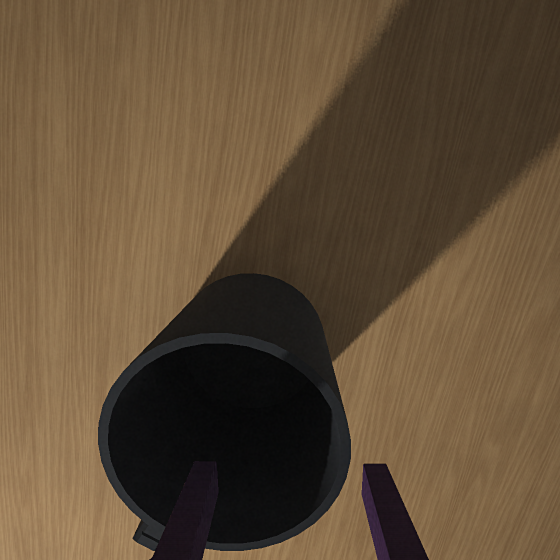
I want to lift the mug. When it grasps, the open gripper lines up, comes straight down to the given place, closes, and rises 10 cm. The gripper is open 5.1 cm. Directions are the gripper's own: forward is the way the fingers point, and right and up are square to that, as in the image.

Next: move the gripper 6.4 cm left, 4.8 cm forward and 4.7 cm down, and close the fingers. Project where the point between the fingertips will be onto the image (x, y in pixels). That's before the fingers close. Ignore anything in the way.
(169, 477)

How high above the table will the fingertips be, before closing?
3.9 cm

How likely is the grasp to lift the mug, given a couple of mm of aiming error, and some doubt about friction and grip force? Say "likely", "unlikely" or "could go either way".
could go either way
